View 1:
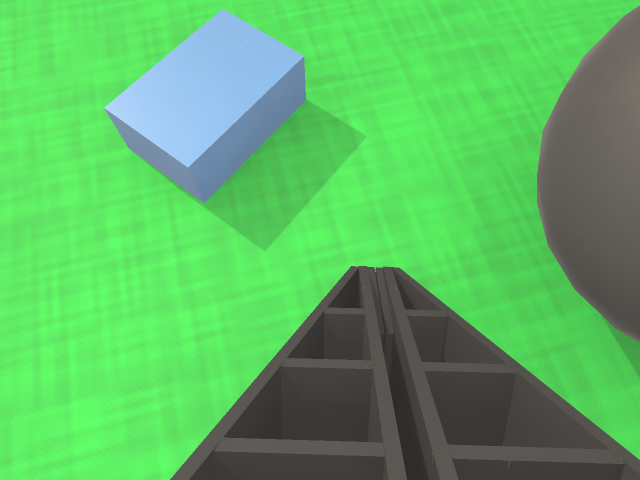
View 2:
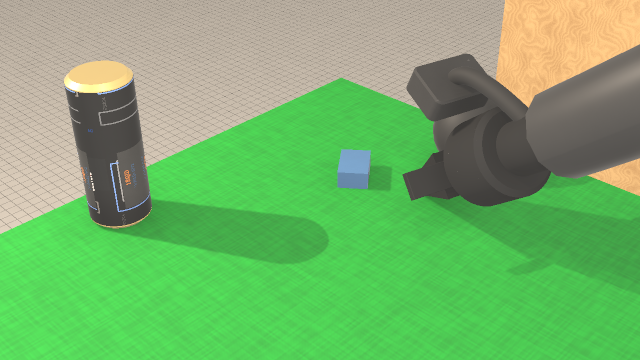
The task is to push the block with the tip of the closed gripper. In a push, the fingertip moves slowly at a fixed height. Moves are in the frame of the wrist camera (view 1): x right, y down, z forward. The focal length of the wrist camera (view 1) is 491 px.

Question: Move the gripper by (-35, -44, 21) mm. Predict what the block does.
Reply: It slides along with almost no turn.
